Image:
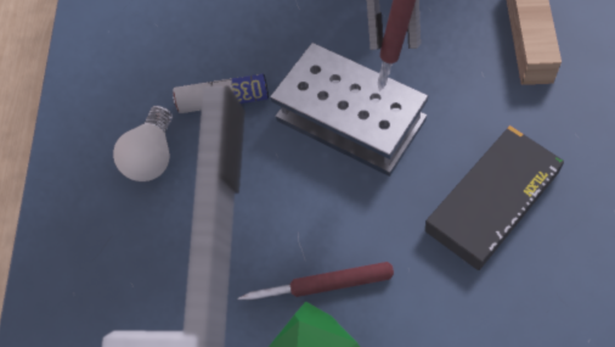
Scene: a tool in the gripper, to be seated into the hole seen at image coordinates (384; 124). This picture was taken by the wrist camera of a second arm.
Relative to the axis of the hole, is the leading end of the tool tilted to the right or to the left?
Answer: Left
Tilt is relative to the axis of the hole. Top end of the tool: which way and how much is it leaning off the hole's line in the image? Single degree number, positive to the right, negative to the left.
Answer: 10°
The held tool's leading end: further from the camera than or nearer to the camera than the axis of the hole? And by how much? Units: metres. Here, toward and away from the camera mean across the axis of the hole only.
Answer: Further, 0.0049 m
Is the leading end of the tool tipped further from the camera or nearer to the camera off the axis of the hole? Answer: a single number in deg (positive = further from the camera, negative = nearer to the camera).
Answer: 1
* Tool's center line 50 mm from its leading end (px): (398, 22)
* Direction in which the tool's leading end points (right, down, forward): [-0.17, 0.40, 0.90]
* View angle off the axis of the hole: 34°
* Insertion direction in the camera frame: [0.00, 0.42, 0.91]
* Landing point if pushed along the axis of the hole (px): (380, 116)
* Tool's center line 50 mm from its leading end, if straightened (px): (378, 19)
